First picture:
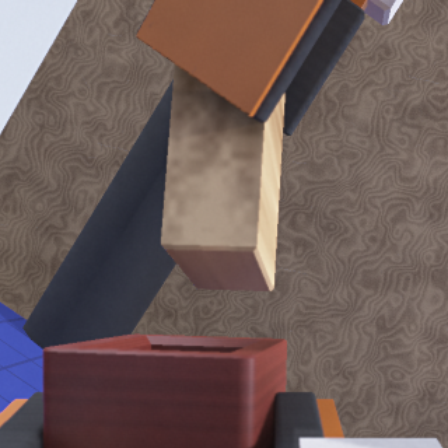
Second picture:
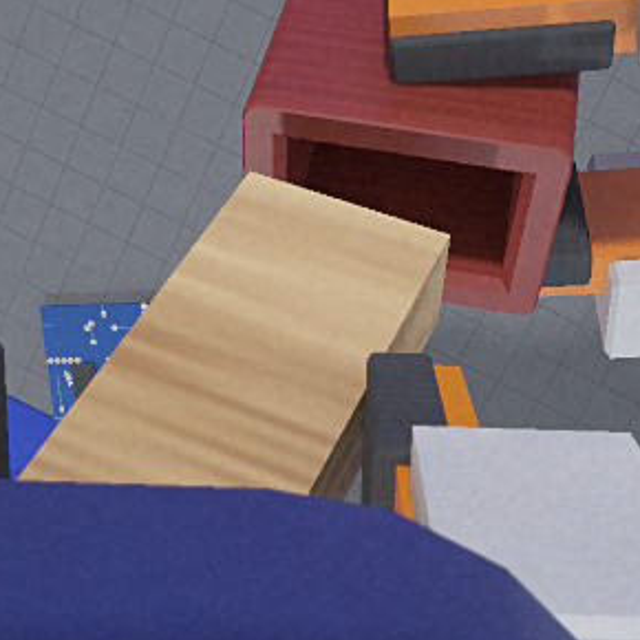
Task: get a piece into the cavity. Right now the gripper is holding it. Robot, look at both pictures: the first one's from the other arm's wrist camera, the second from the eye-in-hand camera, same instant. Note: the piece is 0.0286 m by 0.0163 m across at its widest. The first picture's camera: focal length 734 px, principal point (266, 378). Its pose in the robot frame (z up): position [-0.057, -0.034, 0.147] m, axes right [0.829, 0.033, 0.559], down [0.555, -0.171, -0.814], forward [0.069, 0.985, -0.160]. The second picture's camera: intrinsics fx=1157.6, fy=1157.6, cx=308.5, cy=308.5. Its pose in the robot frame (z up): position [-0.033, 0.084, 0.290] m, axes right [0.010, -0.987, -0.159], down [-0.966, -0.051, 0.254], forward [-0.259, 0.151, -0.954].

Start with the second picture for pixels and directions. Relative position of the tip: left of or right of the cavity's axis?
Left

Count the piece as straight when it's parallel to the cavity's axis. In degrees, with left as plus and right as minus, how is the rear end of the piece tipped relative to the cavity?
+13°

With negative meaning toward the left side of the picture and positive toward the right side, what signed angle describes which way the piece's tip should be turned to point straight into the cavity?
-13°

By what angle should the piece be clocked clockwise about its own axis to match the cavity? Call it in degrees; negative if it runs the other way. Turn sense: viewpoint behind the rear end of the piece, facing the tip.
1

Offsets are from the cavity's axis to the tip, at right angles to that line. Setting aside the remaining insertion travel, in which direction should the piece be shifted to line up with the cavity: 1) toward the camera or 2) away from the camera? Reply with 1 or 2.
2
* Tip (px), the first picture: (222, 272)
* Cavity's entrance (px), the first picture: (181, 342)
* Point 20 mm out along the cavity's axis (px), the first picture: (183, 230)
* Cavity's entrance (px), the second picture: (395, 217)
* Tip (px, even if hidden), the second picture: (347, 243)
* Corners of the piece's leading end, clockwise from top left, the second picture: (256, 173), (446, 234), (436, 312), (259, 252)
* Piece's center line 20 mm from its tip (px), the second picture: (283, 344)
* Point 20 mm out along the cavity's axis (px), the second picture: (373, 317)
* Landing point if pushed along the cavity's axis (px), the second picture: (363, 180)
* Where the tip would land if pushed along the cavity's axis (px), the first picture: (221, 342)

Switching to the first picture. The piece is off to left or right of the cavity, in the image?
Right

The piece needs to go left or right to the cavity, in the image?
Left
